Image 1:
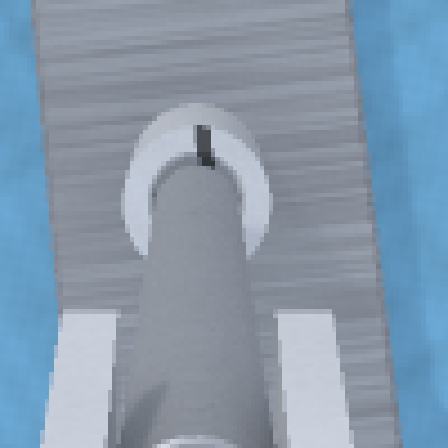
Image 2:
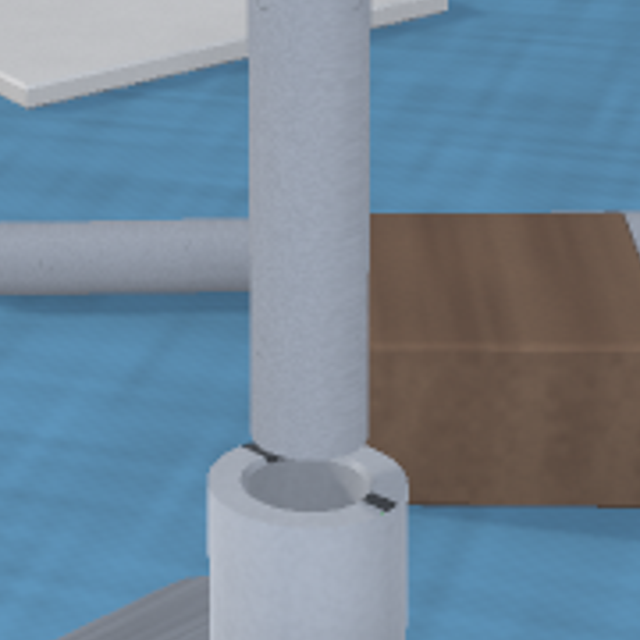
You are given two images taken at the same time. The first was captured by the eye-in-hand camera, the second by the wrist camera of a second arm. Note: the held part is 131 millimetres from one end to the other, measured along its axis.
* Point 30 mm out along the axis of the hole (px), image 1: (196, 242)
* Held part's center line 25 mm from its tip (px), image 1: (196, 243)
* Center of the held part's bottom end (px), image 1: (196, 210)
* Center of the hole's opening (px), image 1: (196, 203)
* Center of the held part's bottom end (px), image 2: (309, 434)
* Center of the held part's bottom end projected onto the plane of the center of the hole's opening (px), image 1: (196, 205)
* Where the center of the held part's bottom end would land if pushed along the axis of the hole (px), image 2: (309, 481)
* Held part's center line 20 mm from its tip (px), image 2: (309, 214)
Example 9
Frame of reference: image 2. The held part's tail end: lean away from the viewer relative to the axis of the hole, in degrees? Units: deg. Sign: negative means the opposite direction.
0
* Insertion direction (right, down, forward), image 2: [0.06, 0.94, 0.33]
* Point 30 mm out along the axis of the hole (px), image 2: (307, 150)
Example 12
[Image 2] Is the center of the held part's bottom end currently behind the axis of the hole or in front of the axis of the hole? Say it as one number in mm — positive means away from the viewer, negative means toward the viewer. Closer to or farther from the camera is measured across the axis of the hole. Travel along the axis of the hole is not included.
-0.2
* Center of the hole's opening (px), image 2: (307, 480)
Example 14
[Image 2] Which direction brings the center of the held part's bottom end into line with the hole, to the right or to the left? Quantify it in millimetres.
0.2 mm left
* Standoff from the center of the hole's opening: 4.5 mm
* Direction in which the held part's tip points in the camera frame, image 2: [0.06, 0.94, 0.33]
